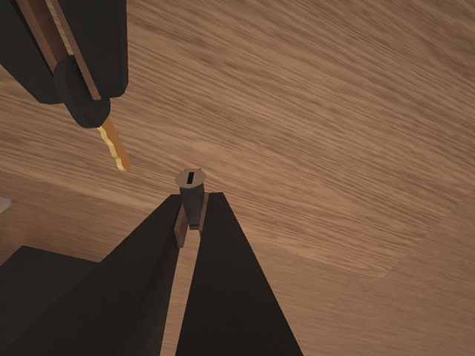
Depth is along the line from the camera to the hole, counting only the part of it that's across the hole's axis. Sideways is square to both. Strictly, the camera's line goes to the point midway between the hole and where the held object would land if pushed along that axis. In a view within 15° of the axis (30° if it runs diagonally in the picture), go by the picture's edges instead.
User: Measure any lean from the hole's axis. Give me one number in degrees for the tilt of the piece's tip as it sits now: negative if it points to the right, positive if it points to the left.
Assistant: -3.7°

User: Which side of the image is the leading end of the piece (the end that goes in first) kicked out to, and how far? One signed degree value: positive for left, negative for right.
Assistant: -3.7°

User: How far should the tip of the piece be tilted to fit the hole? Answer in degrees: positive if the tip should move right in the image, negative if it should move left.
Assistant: -3.7°

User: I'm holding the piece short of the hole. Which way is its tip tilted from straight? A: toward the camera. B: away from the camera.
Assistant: B

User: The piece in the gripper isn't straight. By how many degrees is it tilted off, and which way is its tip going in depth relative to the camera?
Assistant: 4.0°, tip away from the camera

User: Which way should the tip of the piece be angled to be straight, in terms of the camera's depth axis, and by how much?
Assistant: Toward the camera, 4.0°

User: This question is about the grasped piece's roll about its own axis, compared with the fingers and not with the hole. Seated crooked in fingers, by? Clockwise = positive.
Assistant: +10.8°

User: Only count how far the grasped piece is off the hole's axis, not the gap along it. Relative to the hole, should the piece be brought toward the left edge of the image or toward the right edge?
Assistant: It should be brought toward the right edge.

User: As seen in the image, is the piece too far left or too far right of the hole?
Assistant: Too far left

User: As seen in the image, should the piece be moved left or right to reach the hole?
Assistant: Right
